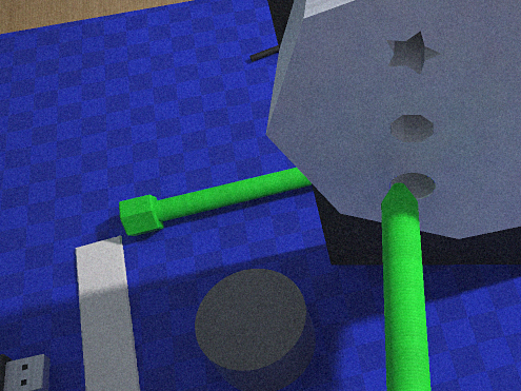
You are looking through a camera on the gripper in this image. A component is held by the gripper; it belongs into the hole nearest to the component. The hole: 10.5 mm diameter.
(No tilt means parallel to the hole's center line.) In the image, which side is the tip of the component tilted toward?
Left
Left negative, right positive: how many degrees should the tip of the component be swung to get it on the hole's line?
3°
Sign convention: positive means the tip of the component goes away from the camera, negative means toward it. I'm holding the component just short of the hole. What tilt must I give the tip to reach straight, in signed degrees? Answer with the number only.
-2
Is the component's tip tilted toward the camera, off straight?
No.
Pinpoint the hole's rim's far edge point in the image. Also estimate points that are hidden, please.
(412, 199)
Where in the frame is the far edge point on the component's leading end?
(398, 190)
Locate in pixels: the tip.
(398, 186)
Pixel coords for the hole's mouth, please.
(412, 186)
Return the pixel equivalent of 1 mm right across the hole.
4.3
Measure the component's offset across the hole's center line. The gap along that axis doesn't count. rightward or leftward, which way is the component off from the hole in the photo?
leftward
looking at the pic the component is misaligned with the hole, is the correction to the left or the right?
to the right
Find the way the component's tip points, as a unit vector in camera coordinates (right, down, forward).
[-0.05, -0.83, 0.55]
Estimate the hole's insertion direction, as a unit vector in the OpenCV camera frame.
[0.00, -0.85, 0.53]
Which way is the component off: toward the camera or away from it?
Toward the camera, 5.6 mm.
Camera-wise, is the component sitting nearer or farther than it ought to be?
nearer
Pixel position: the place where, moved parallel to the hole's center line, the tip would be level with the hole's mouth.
(399, 172)
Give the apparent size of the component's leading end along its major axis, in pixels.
14 px
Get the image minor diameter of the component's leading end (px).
8 px
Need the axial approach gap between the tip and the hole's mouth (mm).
4.0 mm
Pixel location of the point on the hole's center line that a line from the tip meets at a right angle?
(412, 201)
